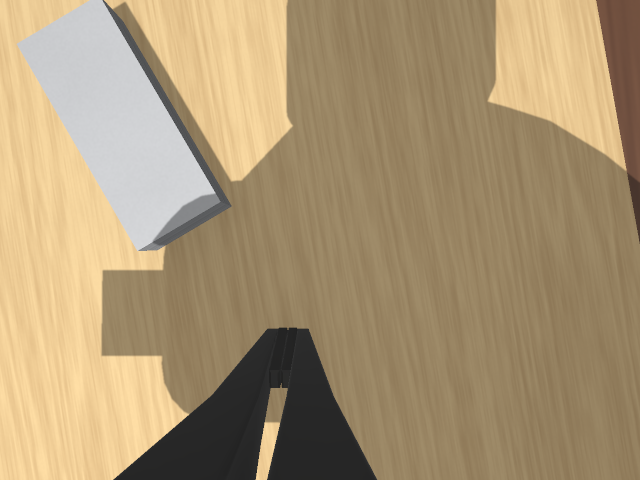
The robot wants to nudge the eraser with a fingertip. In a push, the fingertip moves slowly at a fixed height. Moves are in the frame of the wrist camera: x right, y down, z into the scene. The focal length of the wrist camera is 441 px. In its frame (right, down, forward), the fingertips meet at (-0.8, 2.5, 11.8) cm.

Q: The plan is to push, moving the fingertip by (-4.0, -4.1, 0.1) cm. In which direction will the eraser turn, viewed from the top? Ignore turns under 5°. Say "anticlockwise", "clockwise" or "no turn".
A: clockwise

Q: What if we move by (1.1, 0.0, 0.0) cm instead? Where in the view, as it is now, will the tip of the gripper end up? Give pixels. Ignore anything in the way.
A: (328, 334)

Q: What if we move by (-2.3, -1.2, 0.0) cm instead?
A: (201, 289)

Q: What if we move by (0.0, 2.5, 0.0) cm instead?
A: (288, 427)

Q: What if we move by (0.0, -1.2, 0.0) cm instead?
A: (288, 291)
